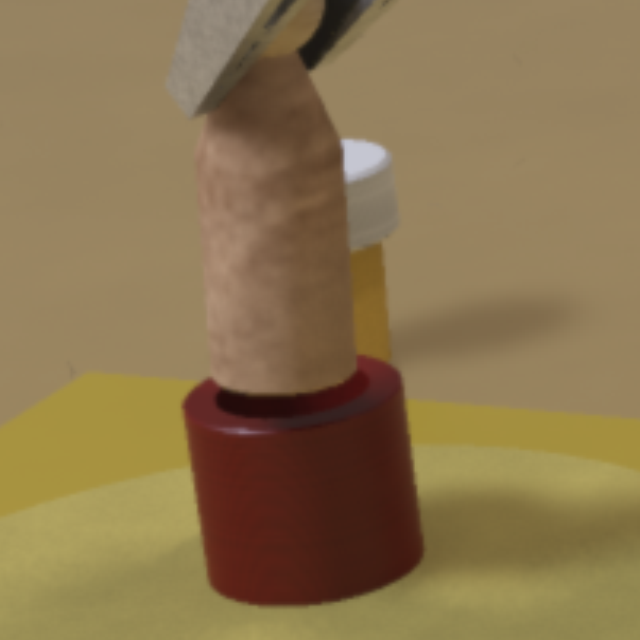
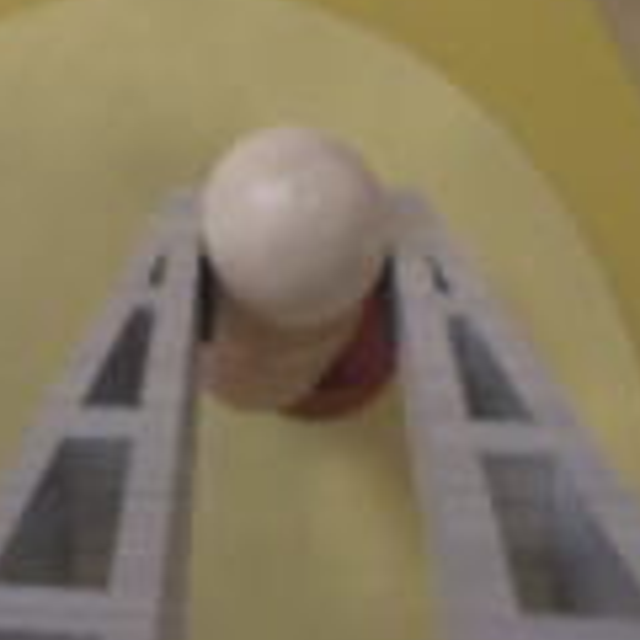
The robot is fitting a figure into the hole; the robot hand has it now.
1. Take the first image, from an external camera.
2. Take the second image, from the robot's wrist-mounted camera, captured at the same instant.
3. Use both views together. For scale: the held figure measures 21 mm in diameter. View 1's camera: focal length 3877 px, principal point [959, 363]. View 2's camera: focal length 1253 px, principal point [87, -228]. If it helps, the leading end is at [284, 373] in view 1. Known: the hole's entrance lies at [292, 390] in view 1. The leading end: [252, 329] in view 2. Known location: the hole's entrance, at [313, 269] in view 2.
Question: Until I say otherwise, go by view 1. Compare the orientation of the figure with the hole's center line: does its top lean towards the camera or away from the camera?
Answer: Away
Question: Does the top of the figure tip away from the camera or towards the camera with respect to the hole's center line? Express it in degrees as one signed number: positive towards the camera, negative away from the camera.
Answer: -2
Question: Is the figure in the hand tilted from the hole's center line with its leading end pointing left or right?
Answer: Left
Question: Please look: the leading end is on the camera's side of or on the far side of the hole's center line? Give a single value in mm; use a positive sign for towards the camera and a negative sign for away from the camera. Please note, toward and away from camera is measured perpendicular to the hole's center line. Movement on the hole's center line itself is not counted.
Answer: 13.6
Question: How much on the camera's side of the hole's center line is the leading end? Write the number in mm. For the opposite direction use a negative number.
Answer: 13.6
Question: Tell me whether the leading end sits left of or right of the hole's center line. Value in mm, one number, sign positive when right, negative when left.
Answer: -0.8
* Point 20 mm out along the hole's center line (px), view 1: [275, 265]
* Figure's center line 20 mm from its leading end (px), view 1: [275, 242]
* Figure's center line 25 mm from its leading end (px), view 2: [268, 290]
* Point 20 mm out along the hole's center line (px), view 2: [319, 232]
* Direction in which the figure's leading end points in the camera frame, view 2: [0.03, 0.56, 0.83]
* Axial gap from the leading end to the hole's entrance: 7.7 mm
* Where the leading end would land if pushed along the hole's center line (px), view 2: [252, 340]
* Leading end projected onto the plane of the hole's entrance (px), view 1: [291, 422]
